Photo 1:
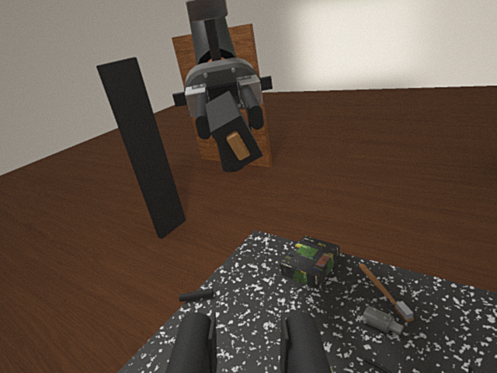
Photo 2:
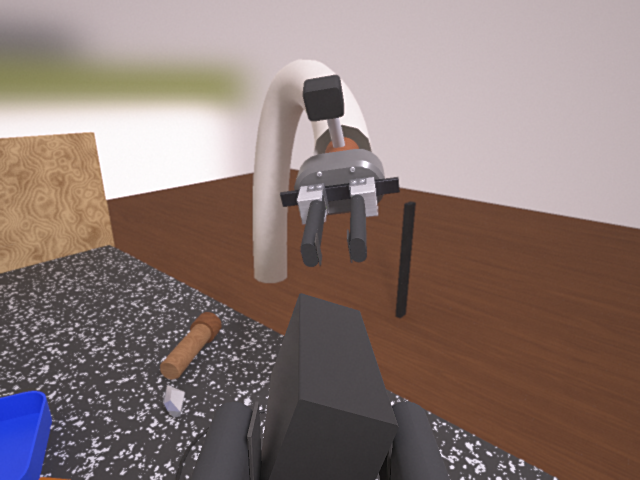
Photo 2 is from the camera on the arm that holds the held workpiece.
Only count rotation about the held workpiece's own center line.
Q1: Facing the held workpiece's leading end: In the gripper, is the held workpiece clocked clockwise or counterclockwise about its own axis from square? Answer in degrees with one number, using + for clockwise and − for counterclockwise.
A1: -19

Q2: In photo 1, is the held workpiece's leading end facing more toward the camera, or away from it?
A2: toward

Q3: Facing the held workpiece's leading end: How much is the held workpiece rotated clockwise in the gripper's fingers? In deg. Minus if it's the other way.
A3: -19

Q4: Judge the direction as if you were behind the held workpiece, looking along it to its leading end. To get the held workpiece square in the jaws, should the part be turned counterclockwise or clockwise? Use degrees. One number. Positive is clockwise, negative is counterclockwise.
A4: -19
